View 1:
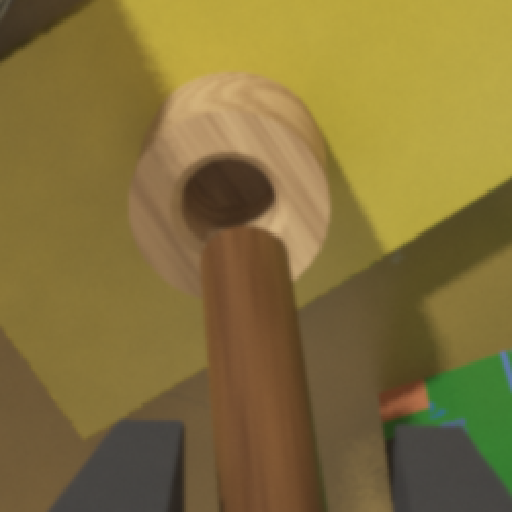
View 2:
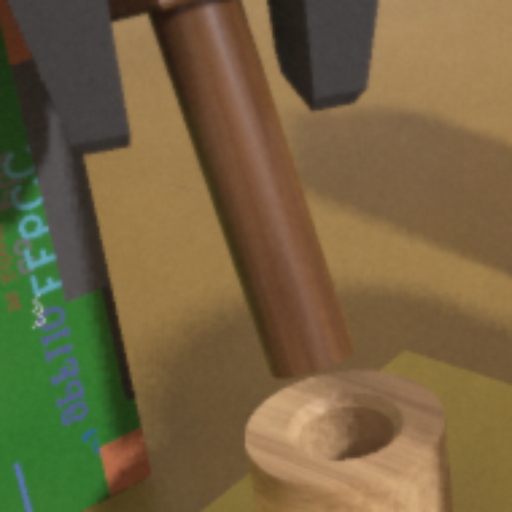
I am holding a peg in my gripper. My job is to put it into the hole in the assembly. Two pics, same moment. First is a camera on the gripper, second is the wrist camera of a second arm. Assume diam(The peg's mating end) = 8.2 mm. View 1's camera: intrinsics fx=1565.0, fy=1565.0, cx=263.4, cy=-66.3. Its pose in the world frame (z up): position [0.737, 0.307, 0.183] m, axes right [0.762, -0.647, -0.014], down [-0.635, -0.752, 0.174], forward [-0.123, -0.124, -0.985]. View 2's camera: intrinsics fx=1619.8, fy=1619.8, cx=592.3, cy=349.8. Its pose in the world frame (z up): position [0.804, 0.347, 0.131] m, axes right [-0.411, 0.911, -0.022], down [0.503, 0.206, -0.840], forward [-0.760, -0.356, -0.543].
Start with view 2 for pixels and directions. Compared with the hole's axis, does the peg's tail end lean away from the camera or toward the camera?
Away
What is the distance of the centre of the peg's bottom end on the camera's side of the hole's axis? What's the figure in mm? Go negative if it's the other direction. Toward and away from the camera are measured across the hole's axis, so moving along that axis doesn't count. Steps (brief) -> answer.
View 2: tip at (312, 361), hole at (345, 425)
View 1: tip at (244, 261), hole at (228, 207)
Let g be the gap along the axis, d the offset away from view 2's camera, and s the offset to the right in view 2
s ≈ -2.2 mm
In view 2 it looks 6.5 mm out along the axis: 0.82 g + 0.57 d = 6.5
In view 1 it looks 4.6 mm out along the axis: 0.34 g + 0.93 d - 0.12 s = 4.6
Solving: g = 6.3 mm, d = 2.4 mm
Answer: -2.4
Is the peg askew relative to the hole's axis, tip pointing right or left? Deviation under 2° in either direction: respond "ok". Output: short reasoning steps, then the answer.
Tip at (312, 361)
30 mm back along its center line: (210, 53)
If it were straight, that would be at (271, 66)
The difference has a component of 62.1 px left
At about 11.65 px/mm, that's 62.1 / 11.65 = 5.3 mm
Its tail end leans asin(5.3 / 30) = 10° that way, so its tip points right
Answer: Right
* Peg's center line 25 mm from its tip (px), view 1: (269, 478)
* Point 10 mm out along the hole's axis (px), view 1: (224, 246)
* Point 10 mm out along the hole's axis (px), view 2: (334, 337)
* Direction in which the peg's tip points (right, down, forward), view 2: [0.26, 0.92, 0.29]
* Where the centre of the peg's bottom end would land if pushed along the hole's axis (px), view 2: (320, 414)
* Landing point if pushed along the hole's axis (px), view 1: (246, 236)
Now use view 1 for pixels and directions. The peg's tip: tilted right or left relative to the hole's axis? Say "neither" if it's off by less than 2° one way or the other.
Left
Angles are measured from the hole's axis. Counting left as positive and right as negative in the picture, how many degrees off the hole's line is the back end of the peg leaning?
-7°
